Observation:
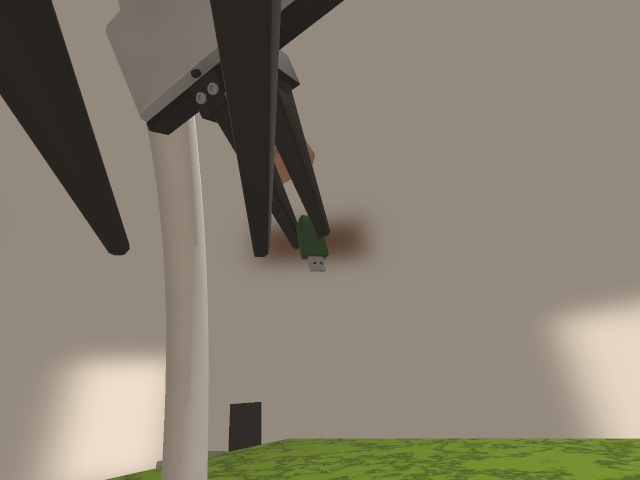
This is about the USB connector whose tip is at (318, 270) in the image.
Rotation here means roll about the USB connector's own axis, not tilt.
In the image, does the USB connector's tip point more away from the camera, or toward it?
Toward

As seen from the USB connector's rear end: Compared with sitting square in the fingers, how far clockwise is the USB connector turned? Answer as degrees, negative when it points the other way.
+30
